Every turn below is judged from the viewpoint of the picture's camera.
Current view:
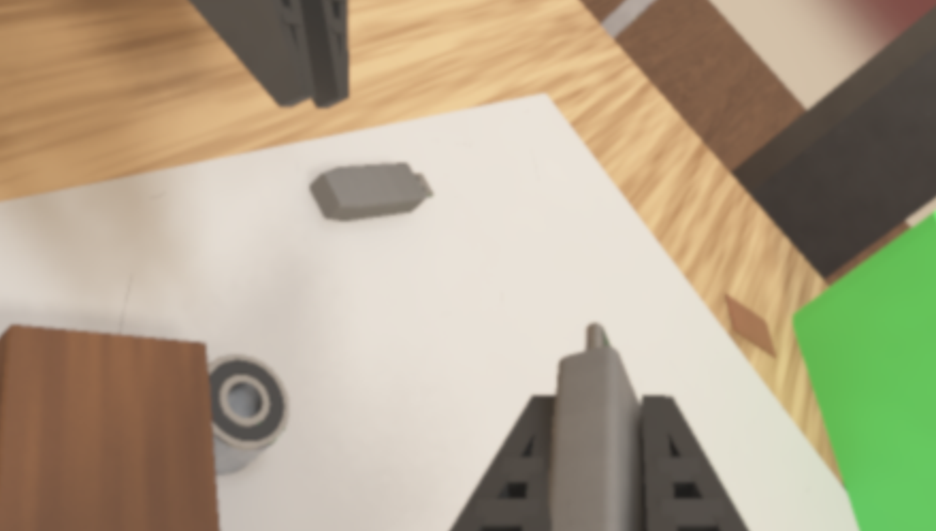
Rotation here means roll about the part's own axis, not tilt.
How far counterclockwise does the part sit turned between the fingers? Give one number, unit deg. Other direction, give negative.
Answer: 18
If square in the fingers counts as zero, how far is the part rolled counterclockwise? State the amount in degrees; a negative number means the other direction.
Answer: 18
